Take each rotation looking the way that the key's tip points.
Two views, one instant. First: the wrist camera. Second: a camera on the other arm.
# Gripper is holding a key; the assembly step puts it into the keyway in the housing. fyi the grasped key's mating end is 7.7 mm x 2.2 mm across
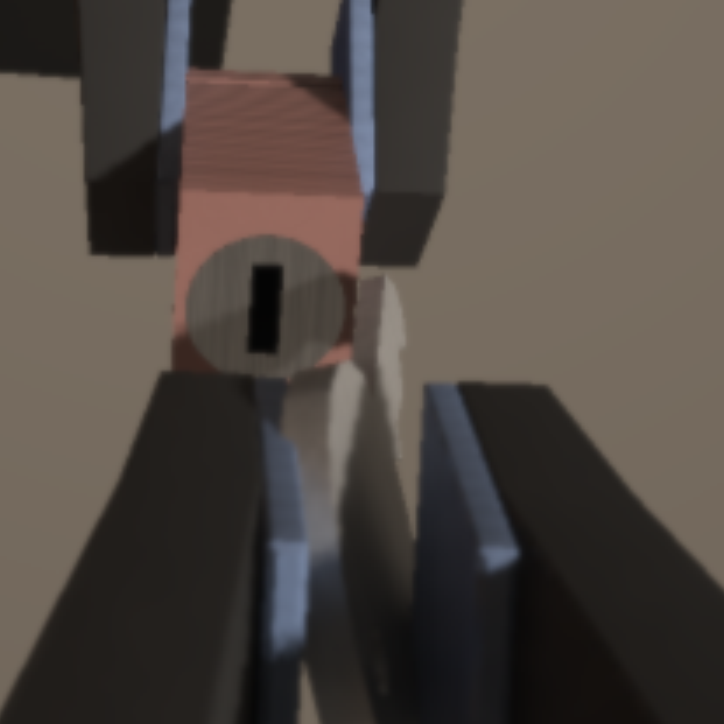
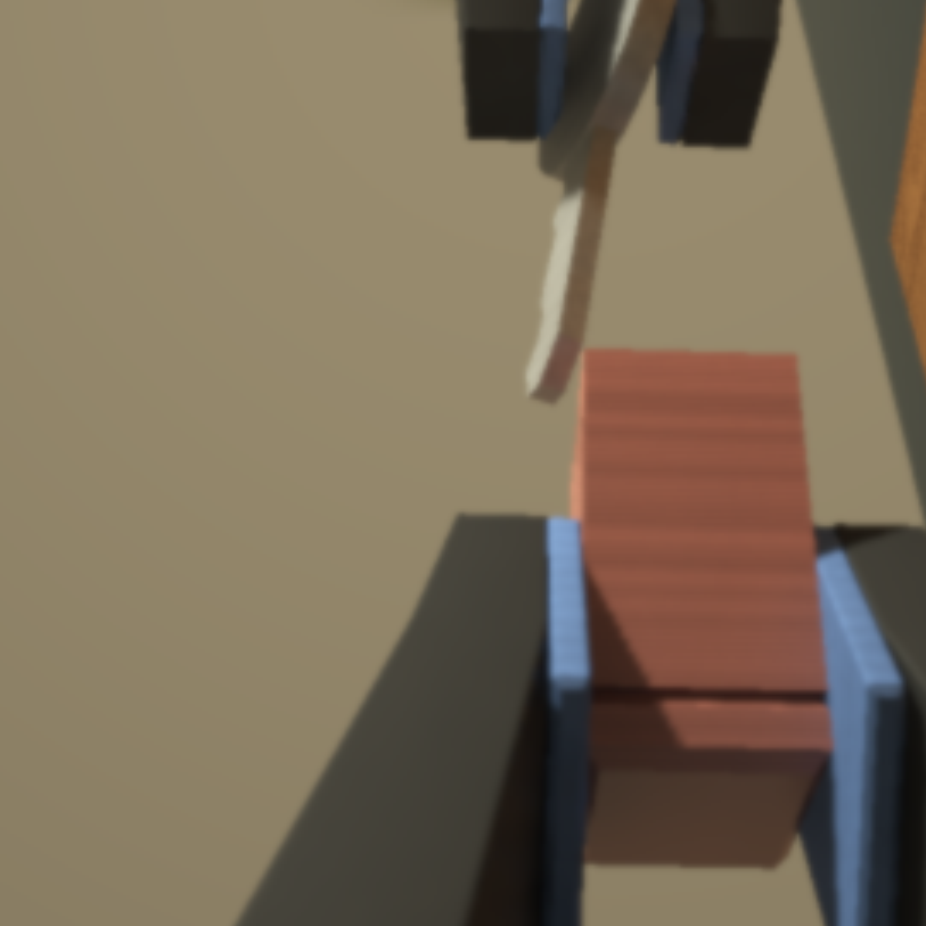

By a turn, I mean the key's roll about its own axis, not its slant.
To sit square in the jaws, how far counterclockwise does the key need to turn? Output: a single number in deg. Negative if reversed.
-19
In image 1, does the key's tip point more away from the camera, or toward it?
Away
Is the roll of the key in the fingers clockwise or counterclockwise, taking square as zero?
Counterclockwise
